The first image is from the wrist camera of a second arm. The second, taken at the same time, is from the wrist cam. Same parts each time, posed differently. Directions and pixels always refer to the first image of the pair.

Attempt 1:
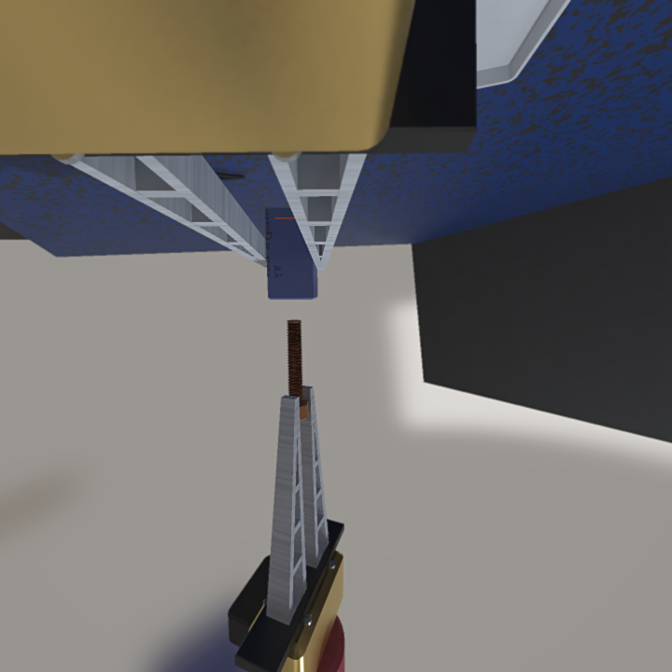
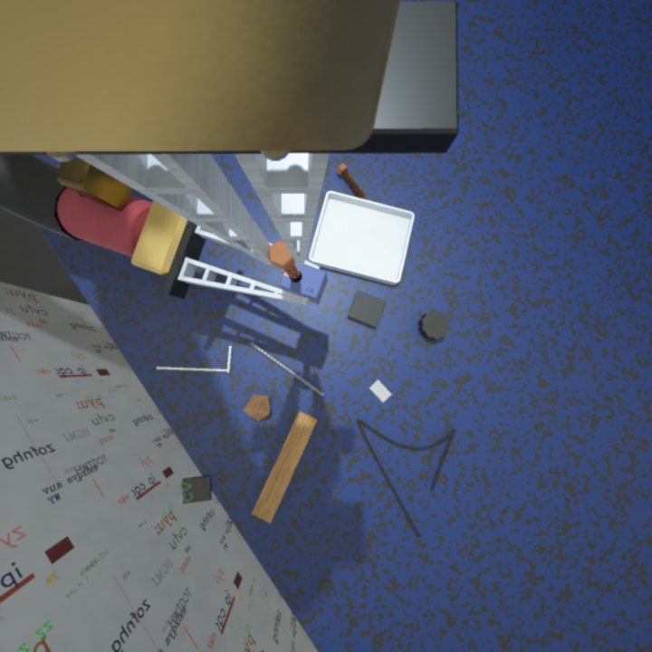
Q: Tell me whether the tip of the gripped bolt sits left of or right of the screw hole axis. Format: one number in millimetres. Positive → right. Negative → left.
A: 0
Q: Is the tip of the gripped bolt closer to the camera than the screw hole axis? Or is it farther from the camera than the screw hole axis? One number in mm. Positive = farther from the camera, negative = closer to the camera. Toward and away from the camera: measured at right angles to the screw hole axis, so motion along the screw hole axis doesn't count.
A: 0
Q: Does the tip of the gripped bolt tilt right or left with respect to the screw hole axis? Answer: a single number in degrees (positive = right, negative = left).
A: 0
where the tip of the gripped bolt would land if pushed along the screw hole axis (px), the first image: [293, 299]

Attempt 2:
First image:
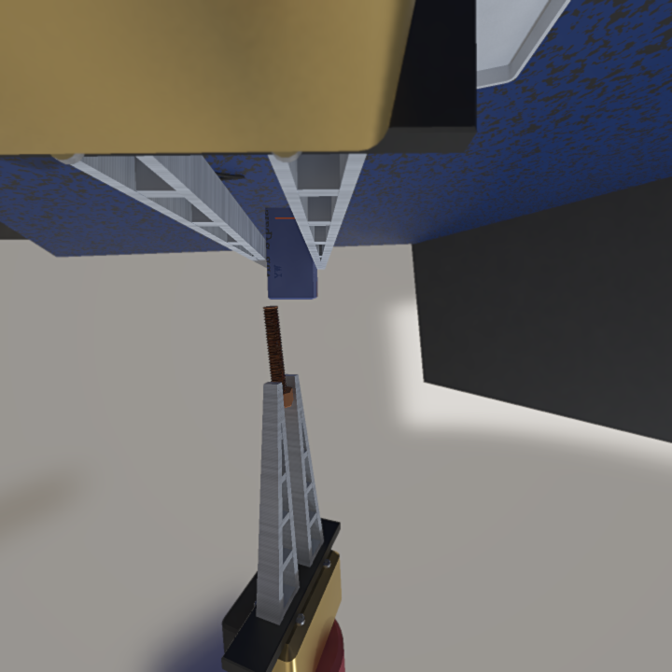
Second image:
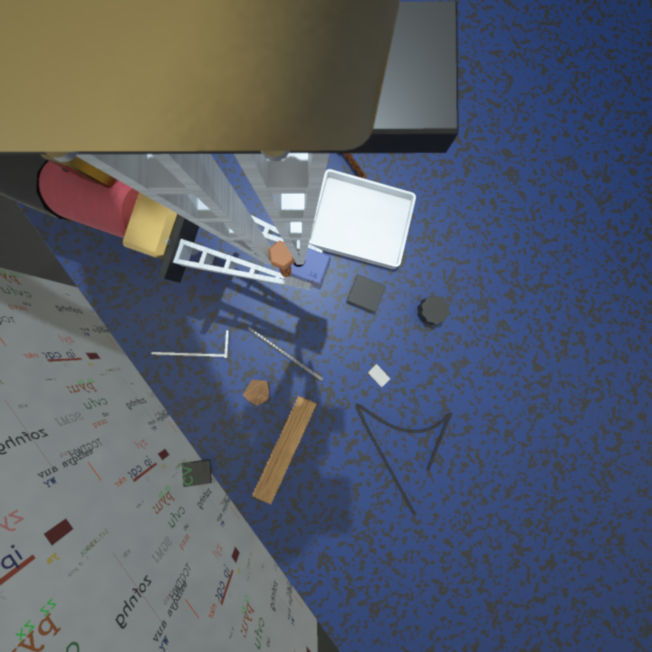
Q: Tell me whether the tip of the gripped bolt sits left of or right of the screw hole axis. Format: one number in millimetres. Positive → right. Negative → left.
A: -12
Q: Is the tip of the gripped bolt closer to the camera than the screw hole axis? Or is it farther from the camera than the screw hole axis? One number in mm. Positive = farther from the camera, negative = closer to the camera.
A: -3
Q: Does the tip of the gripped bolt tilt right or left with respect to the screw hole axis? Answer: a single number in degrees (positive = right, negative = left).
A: -4
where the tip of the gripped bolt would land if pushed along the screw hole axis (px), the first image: [270, 299]

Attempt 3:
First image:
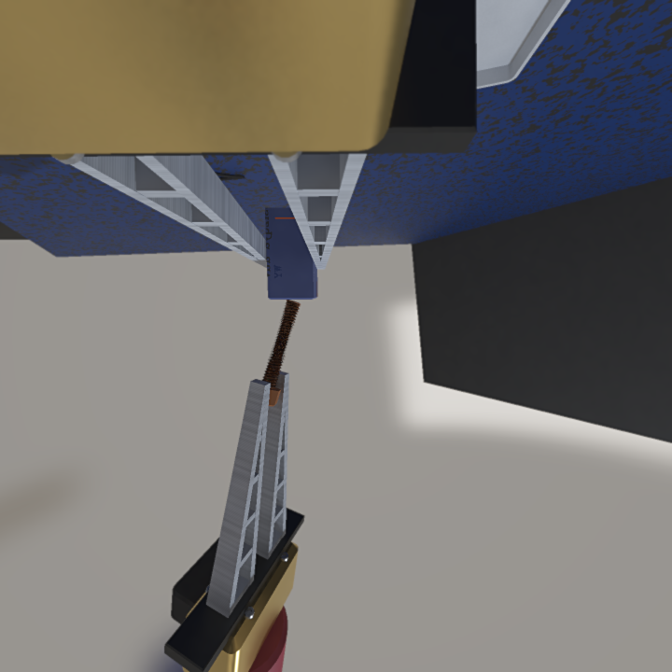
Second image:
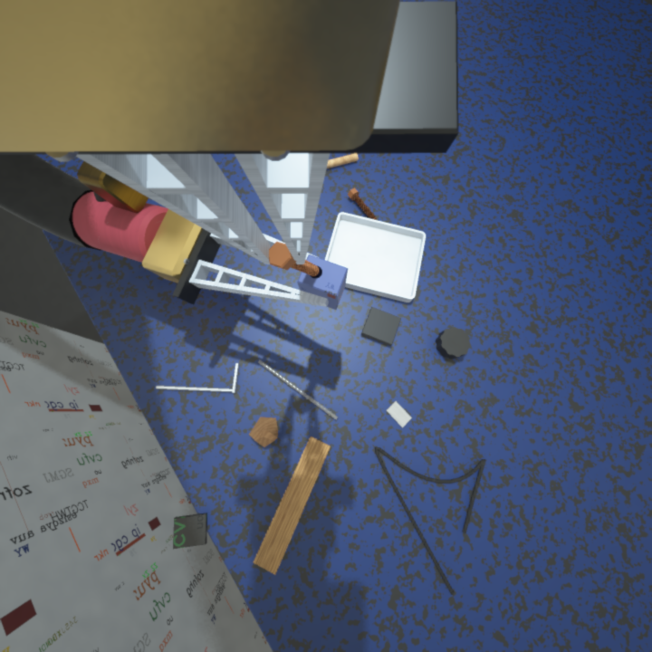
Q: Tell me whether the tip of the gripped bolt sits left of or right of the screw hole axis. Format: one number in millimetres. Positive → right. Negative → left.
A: 0
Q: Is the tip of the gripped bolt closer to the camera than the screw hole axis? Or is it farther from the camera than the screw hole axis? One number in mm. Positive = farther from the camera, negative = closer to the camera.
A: -1
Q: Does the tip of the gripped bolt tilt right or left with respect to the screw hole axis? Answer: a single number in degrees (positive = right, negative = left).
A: 18
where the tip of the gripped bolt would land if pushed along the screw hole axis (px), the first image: [293, 299]

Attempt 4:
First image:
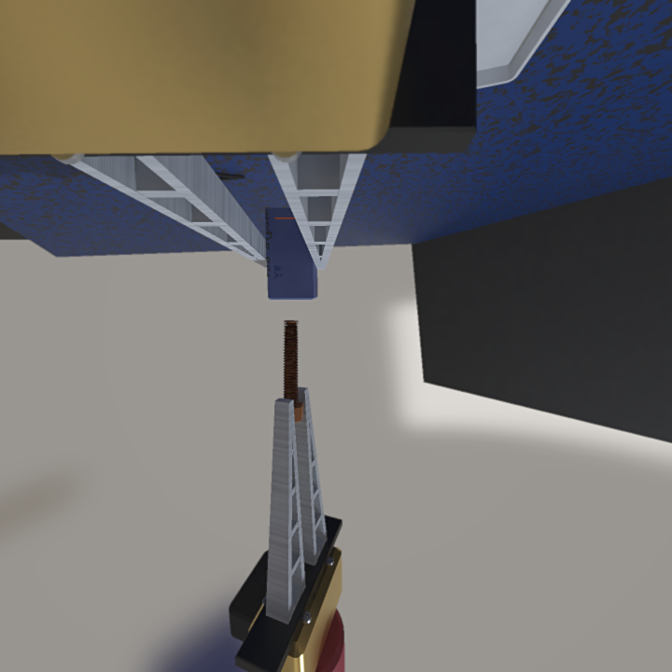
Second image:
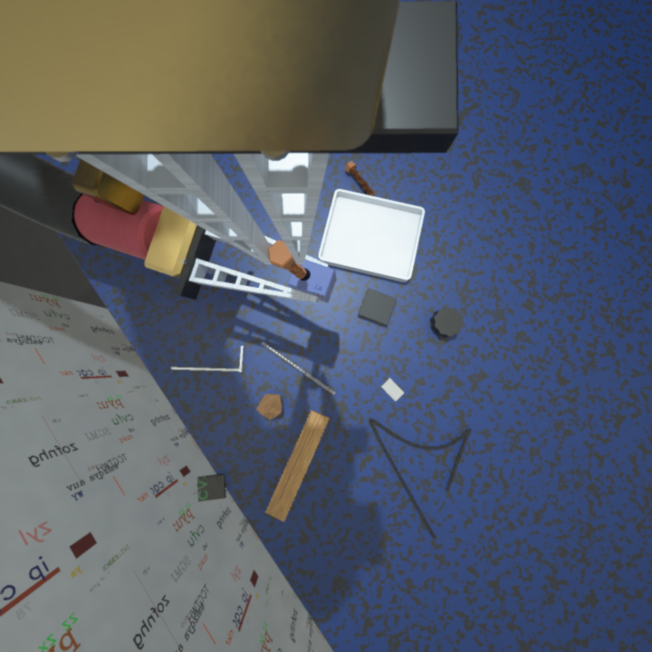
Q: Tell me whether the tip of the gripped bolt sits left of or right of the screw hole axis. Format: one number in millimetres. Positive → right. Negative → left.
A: -2
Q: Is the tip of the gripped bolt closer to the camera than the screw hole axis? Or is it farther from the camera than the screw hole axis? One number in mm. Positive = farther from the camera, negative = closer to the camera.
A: 0
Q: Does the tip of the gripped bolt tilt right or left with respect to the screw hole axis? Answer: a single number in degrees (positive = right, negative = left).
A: 1
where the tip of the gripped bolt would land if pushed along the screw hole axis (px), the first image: [290, 299]

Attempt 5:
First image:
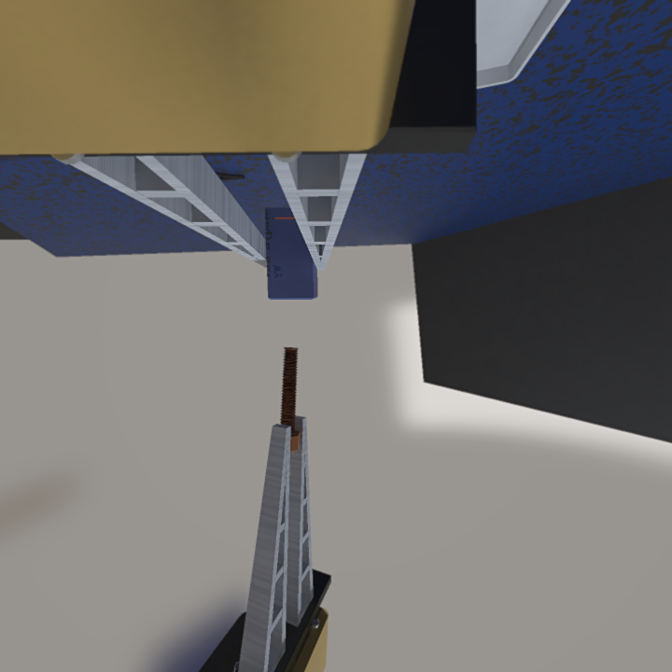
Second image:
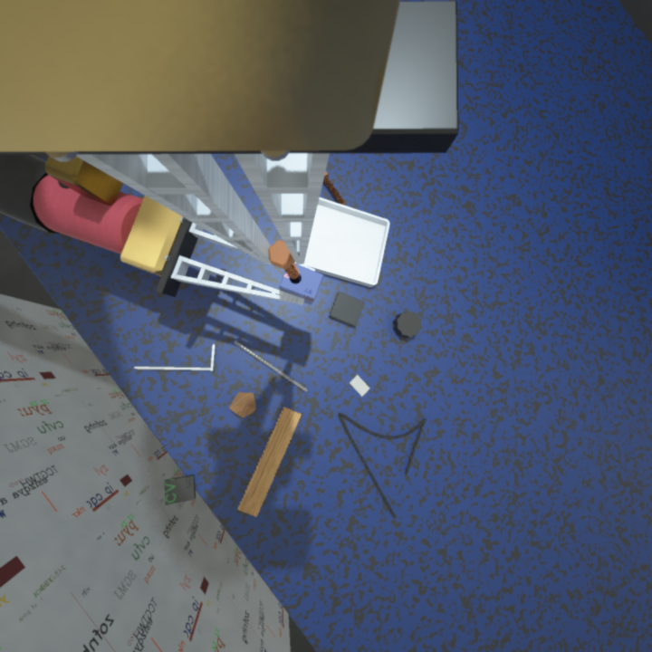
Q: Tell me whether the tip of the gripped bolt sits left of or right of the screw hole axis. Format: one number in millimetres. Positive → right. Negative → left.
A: -2
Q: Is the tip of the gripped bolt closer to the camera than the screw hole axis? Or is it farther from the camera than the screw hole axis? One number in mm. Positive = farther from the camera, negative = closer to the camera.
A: -1
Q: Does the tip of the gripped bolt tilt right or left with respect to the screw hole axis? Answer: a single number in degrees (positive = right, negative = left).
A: 4
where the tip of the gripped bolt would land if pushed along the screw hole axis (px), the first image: [290, 299]
